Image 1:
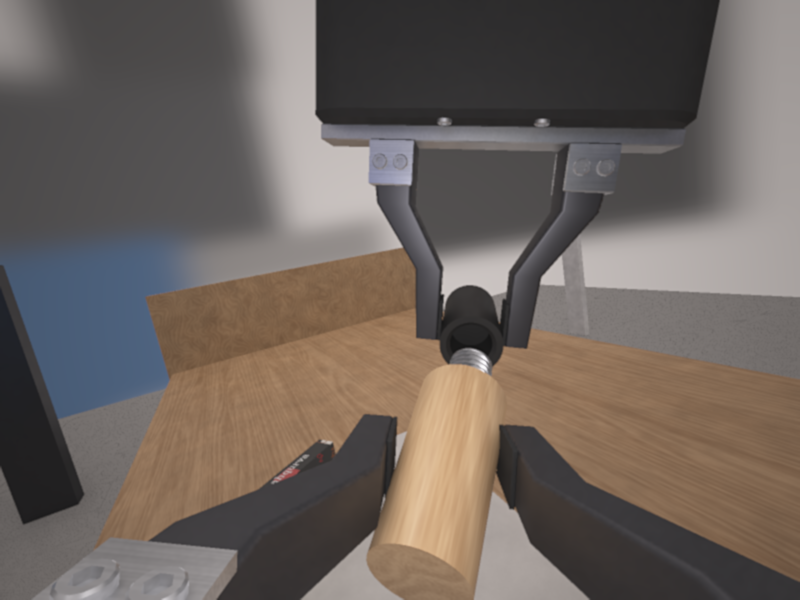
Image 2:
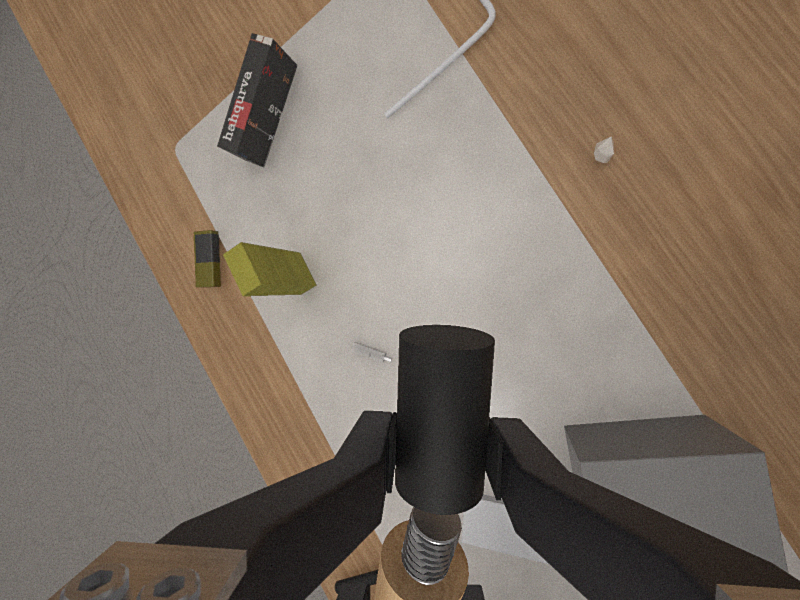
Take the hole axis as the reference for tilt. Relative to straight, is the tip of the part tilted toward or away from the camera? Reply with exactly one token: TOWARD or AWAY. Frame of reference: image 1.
TOWARD
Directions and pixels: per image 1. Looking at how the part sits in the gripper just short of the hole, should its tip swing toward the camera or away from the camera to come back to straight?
Its tip should swing 9.2° away from the camera.
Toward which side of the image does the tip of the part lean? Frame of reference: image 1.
Right
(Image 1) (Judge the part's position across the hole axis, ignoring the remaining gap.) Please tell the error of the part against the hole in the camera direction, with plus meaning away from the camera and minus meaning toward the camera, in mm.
+1.6 mm
